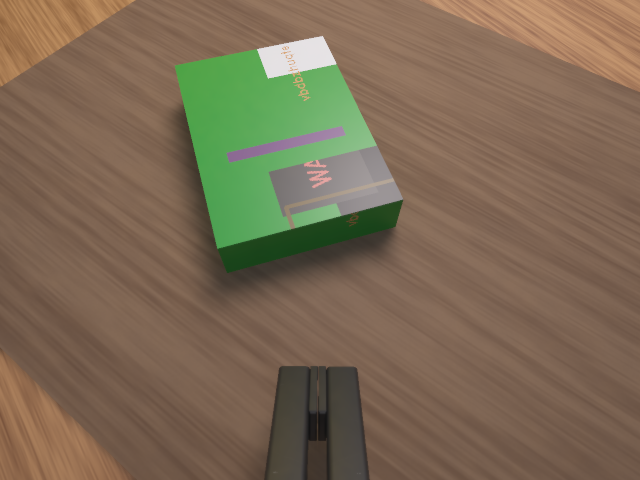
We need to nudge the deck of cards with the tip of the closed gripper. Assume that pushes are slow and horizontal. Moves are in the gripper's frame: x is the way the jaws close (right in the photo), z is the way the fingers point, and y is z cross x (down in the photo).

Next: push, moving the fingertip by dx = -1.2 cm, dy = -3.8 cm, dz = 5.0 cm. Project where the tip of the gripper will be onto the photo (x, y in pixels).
[288, 204]

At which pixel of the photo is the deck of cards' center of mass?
[279, 142]

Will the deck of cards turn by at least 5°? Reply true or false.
false
